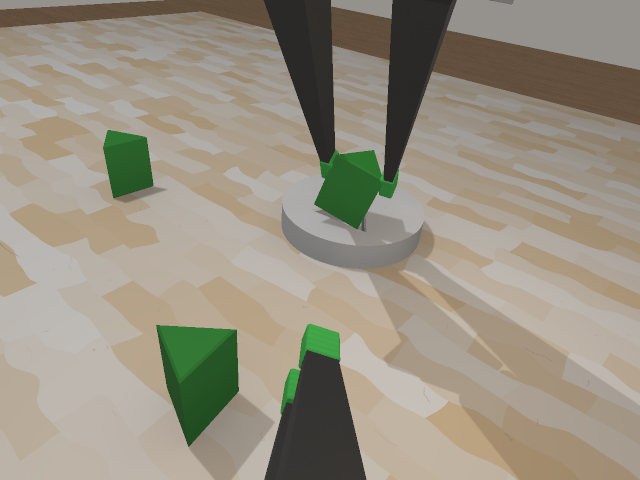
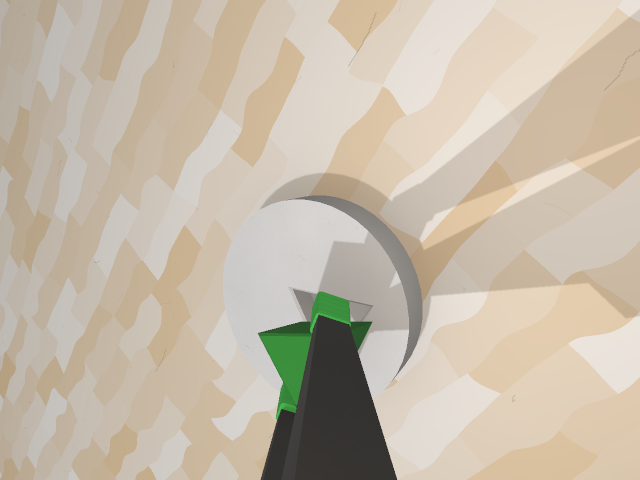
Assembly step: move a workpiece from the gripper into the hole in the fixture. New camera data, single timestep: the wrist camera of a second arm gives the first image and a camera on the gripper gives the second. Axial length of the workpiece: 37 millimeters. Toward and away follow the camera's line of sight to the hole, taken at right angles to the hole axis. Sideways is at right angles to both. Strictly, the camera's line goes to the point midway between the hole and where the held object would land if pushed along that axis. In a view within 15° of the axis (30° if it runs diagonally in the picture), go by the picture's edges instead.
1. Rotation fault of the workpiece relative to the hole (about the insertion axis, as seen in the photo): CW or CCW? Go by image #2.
CCW

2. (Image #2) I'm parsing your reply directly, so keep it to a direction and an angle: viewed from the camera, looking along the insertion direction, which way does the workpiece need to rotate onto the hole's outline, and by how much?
clockwise 11°

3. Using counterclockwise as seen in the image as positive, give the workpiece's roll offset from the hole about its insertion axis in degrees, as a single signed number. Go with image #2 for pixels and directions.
11

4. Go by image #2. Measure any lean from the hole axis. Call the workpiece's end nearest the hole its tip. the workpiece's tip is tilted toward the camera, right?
no

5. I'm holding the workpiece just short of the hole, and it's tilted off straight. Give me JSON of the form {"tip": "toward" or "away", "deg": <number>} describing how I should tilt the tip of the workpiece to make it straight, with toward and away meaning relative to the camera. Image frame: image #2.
{"tip": "toward", "deg": 17}

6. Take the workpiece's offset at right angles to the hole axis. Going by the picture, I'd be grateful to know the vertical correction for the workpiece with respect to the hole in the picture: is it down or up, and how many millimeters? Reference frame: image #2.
Up, 9 mm

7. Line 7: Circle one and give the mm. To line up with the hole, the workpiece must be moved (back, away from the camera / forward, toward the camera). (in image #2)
Back, away from the camera, 2 mm

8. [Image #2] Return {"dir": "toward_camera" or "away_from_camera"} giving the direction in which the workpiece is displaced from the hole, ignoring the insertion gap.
{"dir": "toward_camera"}

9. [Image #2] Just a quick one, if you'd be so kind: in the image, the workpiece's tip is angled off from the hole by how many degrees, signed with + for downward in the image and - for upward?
+6°

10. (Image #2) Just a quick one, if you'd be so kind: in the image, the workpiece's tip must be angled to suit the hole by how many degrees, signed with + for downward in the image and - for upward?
-6°
